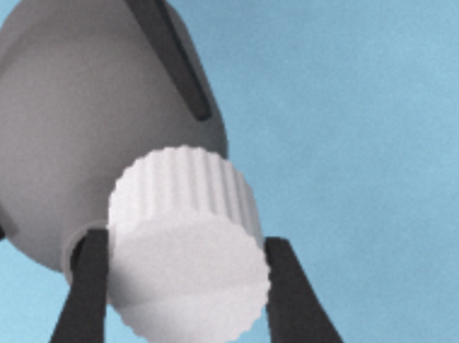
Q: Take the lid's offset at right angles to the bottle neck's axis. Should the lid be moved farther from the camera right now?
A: Yes

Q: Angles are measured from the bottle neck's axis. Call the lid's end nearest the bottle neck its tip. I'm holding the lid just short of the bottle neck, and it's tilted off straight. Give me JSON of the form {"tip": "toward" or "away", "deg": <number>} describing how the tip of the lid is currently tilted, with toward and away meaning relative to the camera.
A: {"tip": "toward", "deg": 5}

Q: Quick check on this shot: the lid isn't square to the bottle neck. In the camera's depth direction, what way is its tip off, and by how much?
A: Toward the camera, 5°

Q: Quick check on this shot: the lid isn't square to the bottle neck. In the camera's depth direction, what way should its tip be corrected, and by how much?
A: Away from the camera, 5°

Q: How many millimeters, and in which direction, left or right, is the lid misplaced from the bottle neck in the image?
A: 10.3 mm, right

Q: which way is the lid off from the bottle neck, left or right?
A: right

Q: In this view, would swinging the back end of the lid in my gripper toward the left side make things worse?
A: Yes

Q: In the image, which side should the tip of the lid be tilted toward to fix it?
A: Left

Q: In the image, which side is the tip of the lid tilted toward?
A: Right
